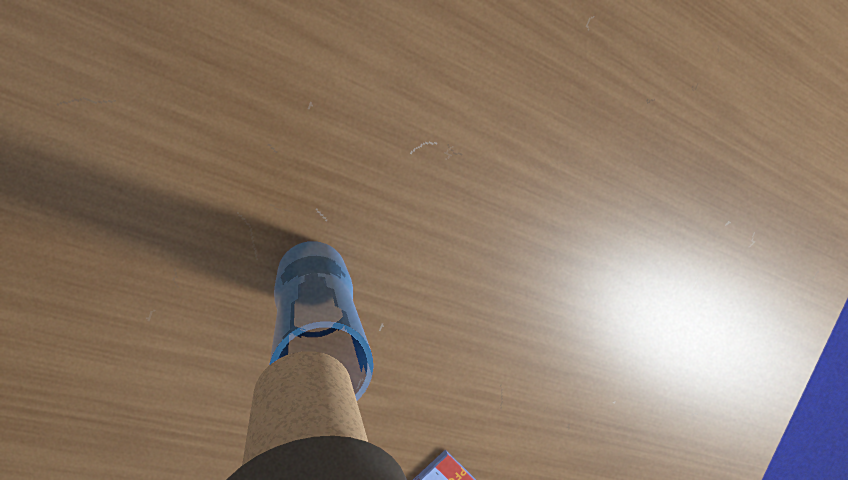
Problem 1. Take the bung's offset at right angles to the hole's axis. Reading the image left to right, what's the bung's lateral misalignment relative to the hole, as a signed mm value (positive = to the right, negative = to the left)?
-4.0 mm

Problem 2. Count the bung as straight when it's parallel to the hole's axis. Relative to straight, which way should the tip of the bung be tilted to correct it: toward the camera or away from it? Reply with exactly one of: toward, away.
away

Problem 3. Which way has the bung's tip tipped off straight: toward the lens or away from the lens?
Toward the lens, by 8°.

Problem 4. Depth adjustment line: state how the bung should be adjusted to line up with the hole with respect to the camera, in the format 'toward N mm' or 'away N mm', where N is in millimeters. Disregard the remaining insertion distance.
away 2.2 mm

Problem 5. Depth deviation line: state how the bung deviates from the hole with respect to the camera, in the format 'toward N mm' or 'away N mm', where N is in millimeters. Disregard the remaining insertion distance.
toward 2.2 mm

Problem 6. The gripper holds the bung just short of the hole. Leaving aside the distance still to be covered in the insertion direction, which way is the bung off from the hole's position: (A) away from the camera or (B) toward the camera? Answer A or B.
B
